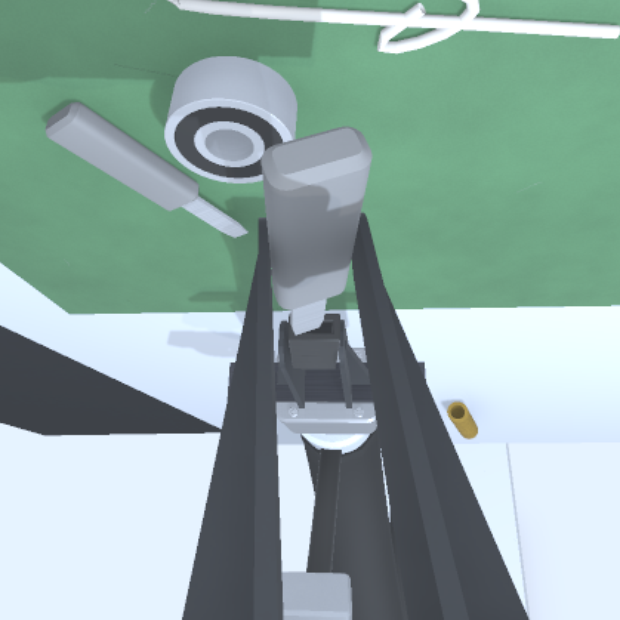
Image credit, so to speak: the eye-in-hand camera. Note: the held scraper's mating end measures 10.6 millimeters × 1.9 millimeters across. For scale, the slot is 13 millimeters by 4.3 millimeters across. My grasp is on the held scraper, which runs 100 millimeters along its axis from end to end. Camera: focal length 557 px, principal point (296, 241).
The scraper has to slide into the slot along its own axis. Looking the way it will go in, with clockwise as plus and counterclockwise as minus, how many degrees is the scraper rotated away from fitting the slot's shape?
-20°
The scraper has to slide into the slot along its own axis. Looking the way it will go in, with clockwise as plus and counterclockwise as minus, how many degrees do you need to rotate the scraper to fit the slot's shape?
+20°
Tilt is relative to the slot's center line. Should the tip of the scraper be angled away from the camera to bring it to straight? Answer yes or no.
yes
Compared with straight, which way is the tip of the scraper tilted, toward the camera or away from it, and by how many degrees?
Toward the camera, 2°
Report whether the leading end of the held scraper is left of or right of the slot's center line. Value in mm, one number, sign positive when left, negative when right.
3
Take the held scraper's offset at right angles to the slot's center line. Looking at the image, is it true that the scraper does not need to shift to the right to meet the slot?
No
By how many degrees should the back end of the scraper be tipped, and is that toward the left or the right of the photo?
2°, toward the left.
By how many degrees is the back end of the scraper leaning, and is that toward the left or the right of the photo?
2°, toward the right.
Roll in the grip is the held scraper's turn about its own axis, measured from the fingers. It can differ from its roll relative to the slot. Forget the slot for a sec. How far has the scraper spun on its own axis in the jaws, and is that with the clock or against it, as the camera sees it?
16 degrees against the clock
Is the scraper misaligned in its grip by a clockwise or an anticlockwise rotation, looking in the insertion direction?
Anticlockwise
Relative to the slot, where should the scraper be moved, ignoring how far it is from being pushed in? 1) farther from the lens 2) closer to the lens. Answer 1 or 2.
1
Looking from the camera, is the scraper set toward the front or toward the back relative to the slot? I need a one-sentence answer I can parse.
It is set toward the front.
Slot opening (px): (314, 326)
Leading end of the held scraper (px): (306, 330)
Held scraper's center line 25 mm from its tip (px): (308, 303)
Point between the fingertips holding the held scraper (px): (310, 229)
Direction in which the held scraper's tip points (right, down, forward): [0.00, 0.46, 0.89]
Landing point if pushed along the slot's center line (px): (307, 341)
